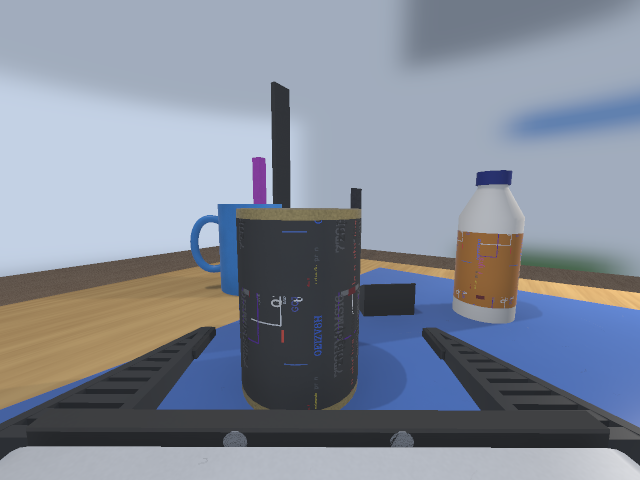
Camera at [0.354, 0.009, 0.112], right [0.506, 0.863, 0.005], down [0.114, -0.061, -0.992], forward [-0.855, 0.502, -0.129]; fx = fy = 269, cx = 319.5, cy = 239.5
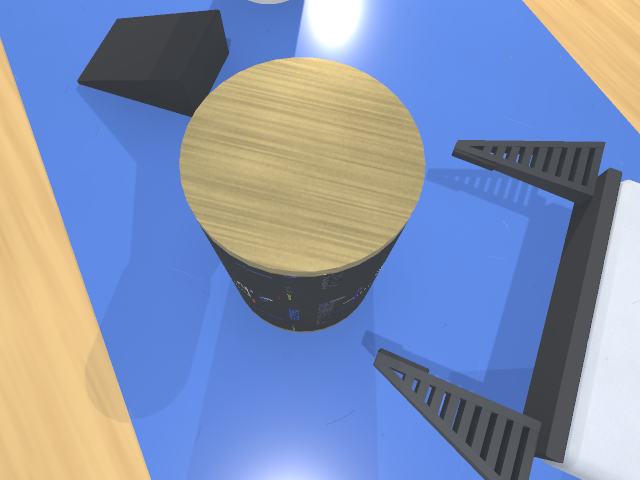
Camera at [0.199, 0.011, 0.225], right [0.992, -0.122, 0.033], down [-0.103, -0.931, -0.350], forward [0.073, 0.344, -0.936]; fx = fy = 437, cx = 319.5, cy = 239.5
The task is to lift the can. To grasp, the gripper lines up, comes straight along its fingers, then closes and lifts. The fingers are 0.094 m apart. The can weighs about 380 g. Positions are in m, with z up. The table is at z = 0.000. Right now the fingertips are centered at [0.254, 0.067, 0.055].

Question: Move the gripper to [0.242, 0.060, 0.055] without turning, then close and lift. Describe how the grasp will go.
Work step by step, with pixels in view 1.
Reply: Open fingertips: [194, 324] and [390, 325]
Their height above the table: 0.055 m
Way in: clear.
Between the pads: nothing. They close 0.004 m short of it.
Answer: The fingers miss it, and close on air.
